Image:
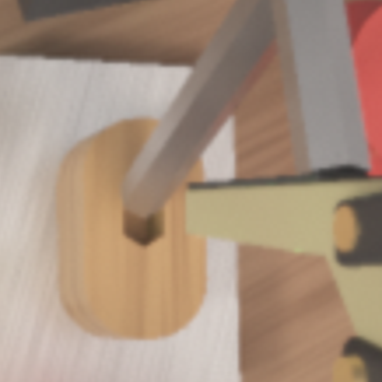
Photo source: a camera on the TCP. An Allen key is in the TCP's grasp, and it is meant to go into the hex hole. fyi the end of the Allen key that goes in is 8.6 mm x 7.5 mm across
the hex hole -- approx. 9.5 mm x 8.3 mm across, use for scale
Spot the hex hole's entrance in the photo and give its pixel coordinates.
(143, 221)
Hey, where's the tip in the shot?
(141, 196)
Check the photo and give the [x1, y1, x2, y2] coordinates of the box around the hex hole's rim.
[122, 197, 165, 246]
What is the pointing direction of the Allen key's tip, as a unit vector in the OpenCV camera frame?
[-0.34, 0.34, 0.88]
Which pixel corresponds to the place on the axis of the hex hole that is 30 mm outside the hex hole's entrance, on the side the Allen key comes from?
(204, 207)
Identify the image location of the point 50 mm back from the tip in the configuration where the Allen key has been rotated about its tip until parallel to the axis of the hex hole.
(254, 164)
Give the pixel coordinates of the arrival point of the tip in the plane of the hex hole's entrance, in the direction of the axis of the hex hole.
(131, 199)
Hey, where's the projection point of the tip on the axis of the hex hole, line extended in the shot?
(153, 219)
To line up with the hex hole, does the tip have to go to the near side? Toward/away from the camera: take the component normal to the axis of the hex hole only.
no
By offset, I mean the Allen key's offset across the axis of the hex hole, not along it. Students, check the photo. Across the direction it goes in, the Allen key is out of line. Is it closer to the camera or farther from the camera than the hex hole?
Closer
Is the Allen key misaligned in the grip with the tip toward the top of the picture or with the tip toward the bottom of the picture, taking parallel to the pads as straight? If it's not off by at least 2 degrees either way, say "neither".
down
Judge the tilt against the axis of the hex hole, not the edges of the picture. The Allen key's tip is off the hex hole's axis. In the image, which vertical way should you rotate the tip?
Up
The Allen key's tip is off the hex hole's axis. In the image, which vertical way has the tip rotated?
Down
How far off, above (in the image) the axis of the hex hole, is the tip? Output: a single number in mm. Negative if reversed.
4
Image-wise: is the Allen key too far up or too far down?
Too far up
